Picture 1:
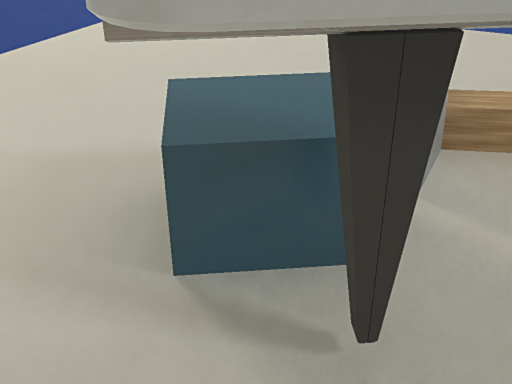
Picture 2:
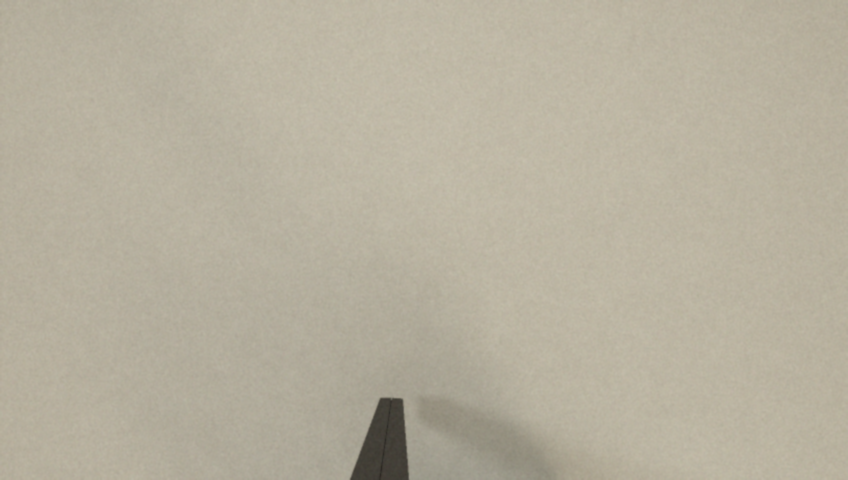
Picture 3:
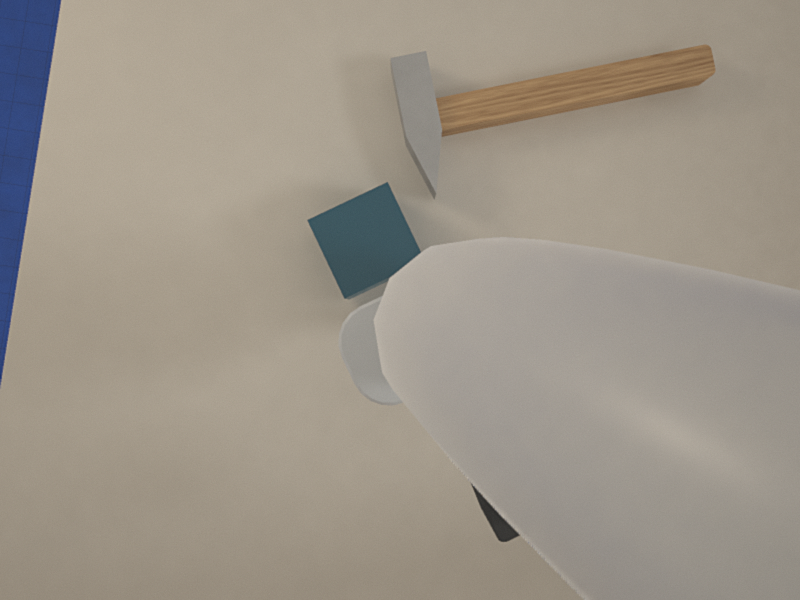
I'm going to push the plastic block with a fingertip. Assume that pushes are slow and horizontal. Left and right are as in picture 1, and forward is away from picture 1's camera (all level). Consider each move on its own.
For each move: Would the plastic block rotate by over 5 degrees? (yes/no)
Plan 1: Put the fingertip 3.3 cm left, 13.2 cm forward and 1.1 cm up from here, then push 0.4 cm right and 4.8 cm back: no
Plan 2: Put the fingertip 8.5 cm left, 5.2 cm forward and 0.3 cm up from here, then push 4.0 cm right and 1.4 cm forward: no
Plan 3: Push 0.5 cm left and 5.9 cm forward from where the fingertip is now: yes
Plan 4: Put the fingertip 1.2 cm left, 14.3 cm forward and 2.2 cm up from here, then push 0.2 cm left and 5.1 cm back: yes
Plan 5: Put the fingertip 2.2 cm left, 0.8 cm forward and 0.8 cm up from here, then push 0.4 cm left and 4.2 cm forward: no
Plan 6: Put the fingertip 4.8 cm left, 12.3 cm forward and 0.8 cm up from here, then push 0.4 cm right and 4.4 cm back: yes
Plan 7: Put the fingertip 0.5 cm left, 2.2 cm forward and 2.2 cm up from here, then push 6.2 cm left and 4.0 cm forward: yes
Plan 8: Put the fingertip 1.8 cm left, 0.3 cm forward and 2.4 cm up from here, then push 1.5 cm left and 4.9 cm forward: yes
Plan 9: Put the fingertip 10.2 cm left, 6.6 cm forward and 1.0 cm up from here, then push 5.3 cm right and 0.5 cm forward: no
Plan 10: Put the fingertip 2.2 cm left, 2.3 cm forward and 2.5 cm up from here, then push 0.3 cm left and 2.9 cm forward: no
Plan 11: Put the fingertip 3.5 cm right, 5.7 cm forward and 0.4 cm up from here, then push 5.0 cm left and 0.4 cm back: yes
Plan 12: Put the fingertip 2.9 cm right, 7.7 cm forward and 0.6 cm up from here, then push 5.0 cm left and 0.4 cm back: no
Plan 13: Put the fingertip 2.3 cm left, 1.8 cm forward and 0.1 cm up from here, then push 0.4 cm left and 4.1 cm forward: no
